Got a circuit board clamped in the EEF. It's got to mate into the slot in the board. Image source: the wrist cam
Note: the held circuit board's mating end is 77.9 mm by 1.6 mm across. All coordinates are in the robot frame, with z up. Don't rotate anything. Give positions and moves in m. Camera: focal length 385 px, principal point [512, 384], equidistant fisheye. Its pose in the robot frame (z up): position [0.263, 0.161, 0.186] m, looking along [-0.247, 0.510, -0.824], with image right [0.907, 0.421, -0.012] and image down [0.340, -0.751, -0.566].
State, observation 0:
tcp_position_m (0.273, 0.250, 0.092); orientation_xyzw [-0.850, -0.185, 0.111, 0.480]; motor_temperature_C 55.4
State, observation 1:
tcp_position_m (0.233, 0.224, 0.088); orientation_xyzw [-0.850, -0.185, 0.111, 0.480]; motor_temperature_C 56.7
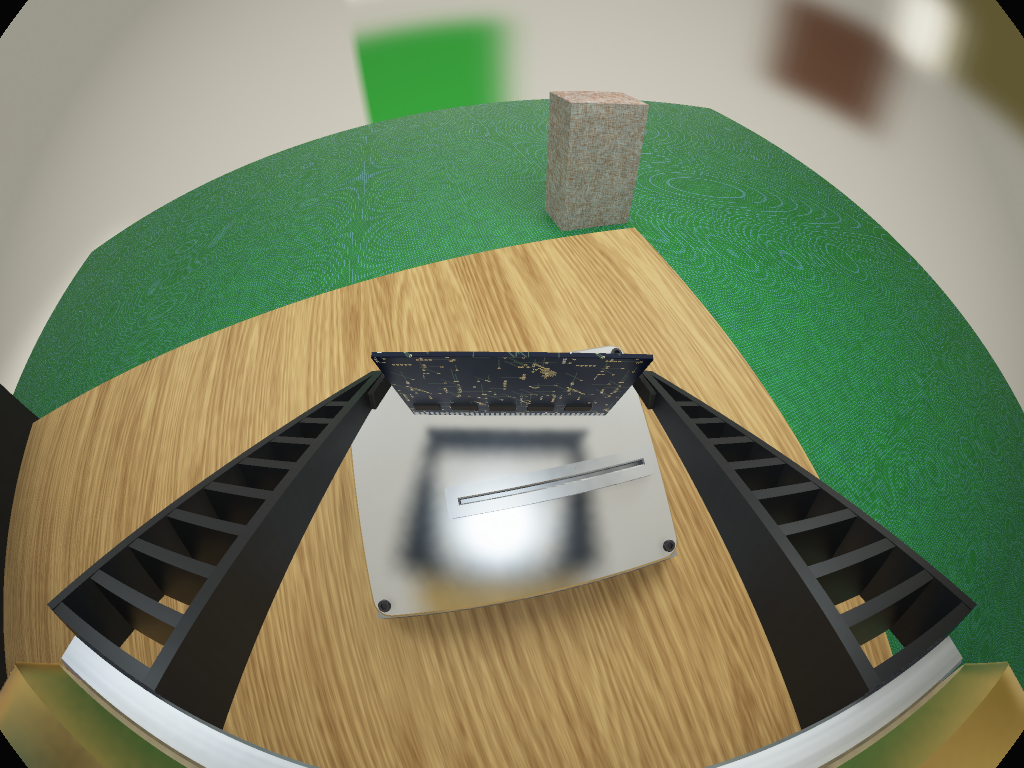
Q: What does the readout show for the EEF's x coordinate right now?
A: 0.233

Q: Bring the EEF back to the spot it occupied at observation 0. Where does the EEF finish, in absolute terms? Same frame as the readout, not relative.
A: (0.273, 0.250, 0.092)

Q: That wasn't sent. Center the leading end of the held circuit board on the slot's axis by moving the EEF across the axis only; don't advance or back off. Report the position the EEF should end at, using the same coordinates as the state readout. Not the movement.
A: (0.261, 0.208, 0.081)
